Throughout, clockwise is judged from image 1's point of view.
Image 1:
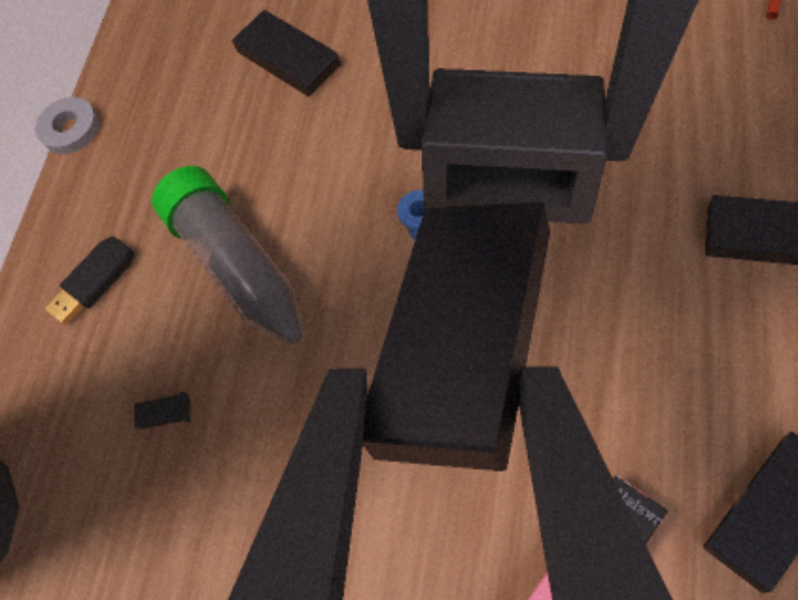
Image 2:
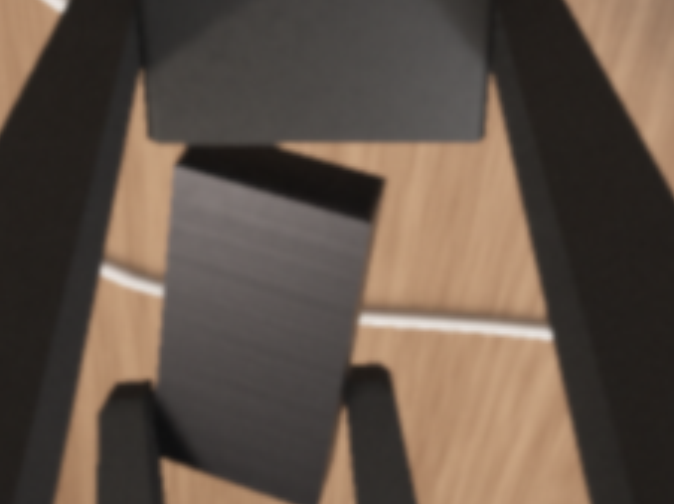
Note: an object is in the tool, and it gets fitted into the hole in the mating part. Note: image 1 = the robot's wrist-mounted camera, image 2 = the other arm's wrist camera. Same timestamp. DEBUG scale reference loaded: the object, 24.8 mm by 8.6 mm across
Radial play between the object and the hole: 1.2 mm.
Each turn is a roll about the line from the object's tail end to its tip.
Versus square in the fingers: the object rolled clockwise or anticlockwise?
Anticlockwise
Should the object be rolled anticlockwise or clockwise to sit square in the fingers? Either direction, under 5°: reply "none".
Clockwise
